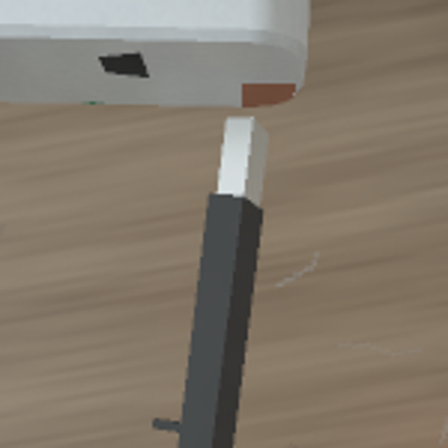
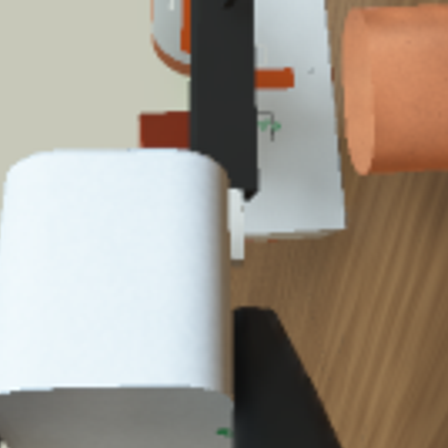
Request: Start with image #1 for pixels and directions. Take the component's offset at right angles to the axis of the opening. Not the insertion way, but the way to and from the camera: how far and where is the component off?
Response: 13 mm too far from the camera
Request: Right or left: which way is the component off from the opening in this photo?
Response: It's off to the right.
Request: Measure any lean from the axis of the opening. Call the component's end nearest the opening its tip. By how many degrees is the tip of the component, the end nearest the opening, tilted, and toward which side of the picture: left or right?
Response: 6° to the right
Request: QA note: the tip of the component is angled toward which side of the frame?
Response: Right
